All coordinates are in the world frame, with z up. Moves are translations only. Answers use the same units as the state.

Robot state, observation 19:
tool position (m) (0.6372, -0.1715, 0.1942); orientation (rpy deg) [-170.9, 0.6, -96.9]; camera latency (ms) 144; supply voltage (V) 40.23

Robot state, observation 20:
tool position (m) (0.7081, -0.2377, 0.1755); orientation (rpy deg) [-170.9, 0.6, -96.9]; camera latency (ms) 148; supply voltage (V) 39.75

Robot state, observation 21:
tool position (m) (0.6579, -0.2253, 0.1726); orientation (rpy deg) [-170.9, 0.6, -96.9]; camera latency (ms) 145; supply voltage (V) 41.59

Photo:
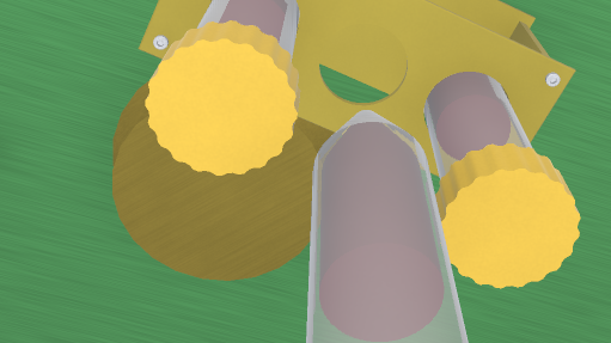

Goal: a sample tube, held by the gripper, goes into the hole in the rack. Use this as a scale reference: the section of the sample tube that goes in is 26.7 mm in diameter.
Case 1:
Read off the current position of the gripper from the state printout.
(0.6579, -0.2253, 0.1726)
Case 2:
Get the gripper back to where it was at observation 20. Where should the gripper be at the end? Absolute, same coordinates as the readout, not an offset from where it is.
(0.7081, -0.2377, 0.1755)
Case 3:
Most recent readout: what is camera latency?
145 ms
